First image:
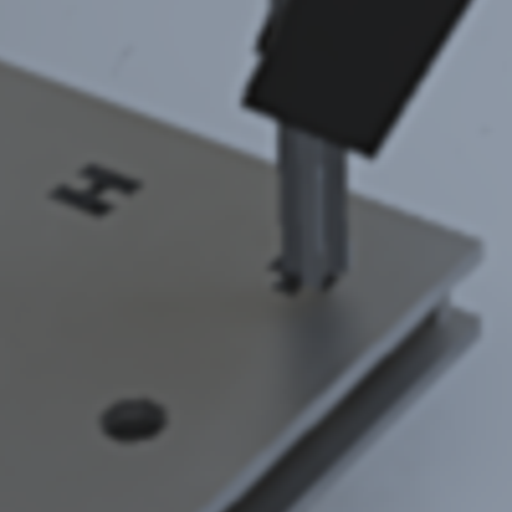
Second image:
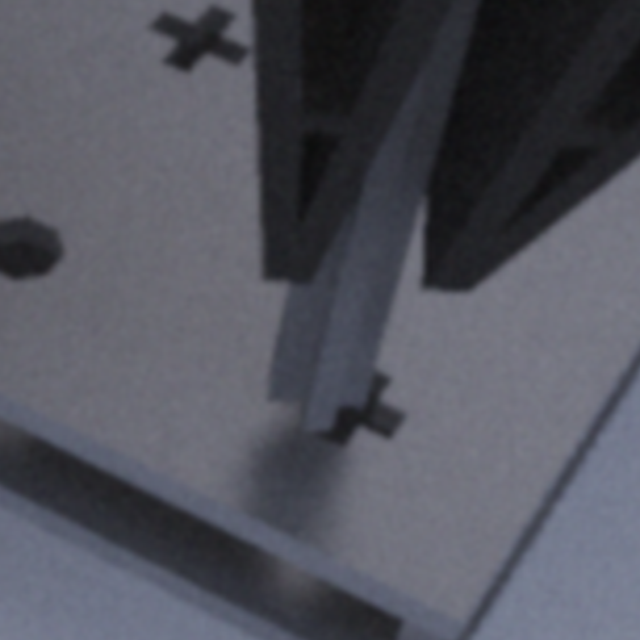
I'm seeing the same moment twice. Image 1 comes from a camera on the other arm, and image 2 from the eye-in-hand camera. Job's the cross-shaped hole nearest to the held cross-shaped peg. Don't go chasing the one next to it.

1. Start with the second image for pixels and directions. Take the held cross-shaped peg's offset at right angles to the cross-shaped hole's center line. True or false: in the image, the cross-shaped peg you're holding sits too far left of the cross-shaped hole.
True
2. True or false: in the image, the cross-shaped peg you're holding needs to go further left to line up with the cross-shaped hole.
False
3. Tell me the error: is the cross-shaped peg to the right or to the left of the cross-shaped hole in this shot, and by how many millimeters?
To the left, 3.0 millimeters
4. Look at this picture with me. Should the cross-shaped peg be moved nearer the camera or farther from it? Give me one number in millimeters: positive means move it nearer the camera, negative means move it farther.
-2.9 mm
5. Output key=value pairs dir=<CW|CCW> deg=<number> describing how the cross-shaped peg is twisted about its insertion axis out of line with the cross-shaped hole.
dir=CCW deg=29
